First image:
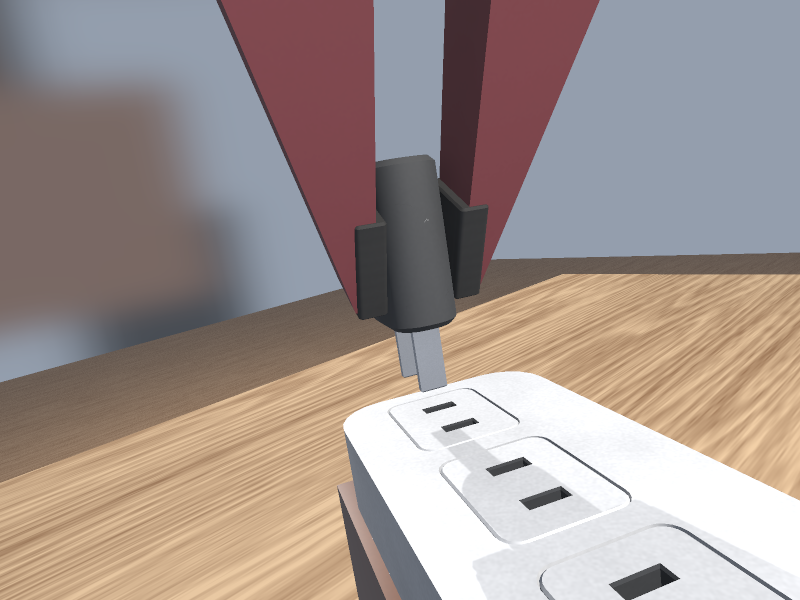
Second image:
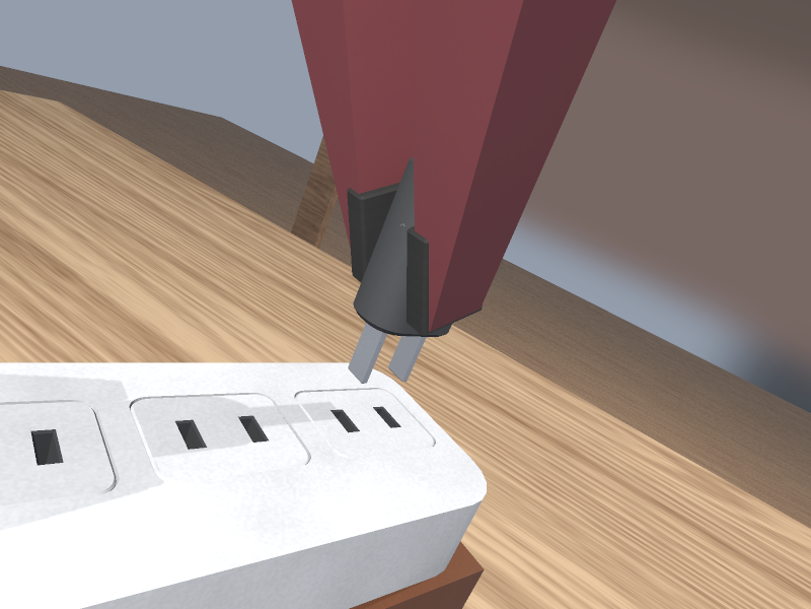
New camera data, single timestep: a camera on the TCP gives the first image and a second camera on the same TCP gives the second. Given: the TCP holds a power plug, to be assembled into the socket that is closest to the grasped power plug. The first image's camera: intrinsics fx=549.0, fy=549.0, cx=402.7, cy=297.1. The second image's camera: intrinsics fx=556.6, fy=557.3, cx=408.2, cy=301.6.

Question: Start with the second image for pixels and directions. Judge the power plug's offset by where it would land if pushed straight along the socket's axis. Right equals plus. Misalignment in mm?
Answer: -1.6 mm
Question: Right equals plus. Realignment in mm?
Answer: 1.6 mm
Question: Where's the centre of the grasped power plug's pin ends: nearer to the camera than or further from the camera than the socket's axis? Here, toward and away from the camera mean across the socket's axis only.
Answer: Further
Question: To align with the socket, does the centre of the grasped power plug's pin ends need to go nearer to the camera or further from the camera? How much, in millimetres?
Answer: 4.6 mm nearer
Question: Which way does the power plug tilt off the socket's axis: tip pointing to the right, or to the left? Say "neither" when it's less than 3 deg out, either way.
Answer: neither
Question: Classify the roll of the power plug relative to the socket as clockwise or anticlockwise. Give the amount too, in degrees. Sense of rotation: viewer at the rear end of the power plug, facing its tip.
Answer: 1 deg anticlockwise
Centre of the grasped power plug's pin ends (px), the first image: [423, 381]
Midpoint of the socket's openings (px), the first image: [449, 415]
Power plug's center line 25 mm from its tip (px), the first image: [407, 279]
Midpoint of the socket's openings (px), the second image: [366, 418]
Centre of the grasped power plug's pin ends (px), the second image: [377, 376]
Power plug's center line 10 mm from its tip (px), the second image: [392, 340]
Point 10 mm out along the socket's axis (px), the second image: [381, 383]
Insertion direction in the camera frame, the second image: [-0.37, 0.88, 0.31]
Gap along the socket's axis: 9.2 mm
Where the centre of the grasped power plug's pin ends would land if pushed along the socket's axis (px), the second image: [364, 407]
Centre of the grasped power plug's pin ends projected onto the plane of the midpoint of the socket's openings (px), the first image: [429, 417]
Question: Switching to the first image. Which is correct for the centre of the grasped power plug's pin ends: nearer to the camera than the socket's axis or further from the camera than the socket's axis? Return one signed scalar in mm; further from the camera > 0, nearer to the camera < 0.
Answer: 0.6
